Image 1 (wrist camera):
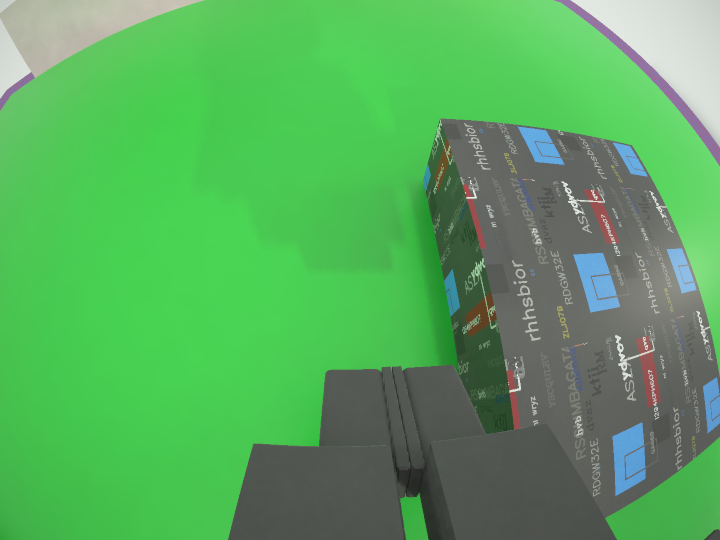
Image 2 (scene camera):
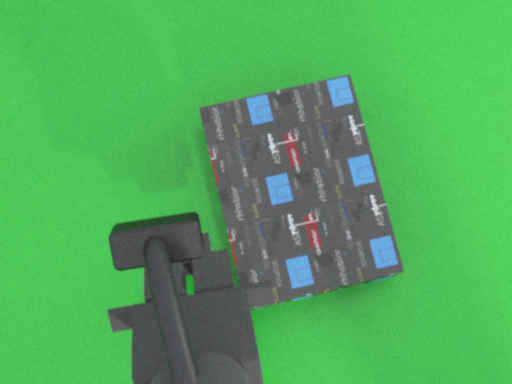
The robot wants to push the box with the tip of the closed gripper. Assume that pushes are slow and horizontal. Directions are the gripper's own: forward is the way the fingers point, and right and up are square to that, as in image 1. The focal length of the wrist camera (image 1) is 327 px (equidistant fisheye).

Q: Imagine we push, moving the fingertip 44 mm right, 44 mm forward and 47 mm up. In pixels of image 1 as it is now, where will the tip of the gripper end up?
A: [499, 183]

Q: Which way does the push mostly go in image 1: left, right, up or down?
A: up

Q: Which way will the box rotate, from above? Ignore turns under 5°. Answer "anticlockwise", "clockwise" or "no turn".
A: clockwise

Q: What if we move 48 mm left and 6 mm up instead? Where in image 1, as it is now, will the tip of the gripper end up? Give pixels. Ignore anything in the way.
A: [206, 361]
